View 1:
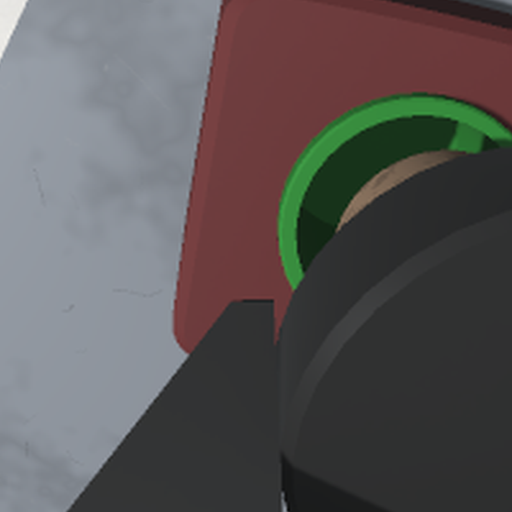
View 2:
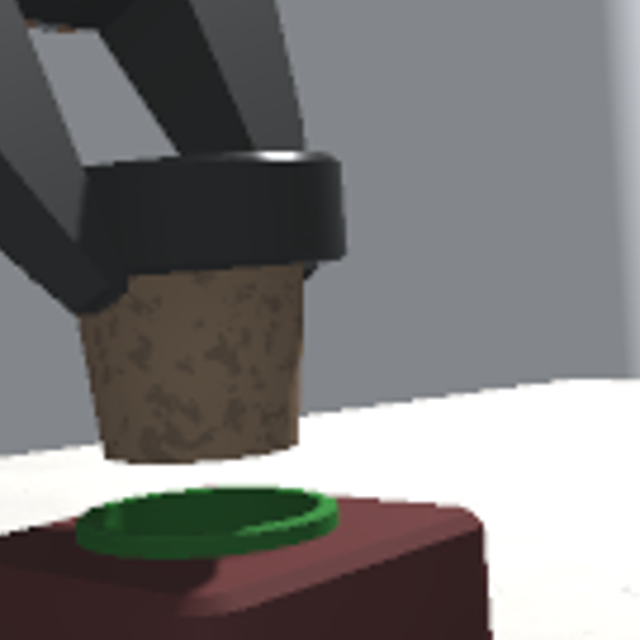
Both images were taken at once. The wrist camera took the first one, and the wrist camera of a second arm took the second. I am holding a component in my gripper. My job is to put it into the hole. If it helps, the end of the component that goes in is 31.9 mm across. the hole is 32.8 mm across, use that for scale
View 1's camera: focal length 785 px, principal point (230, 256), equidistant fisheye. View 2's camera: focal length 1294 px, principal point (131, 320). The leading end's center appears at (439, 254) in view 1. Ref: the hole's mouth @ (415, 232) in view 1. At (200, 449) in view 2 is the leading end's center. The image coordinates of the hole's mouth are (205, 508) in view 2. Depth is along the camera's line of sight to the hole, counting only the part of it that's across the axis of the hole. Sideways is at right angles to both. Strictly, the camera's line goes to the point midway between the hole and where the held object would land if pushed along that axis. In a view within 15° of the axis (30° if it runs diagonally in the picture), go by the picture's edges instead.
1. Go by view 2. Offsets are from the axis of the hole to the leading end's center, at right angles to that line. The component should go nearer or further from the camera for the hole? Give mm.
Further, 1 mm.
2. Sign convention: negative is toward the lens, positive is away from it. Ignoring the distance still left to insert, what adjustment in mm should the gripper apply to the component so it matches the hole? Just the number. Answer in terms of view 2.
1
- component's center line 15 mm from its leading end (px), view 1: (471, 312)
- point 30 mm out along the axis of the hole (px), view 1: (476, 349)
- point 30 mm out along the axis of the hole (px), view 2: (189, 298)
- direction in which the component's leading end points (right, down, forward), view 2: [0.08, 1.00, 0.03]
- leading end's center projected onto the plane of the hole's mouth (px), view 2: (205, 510)
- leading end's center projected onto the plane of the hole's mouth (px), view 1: (424, 227)
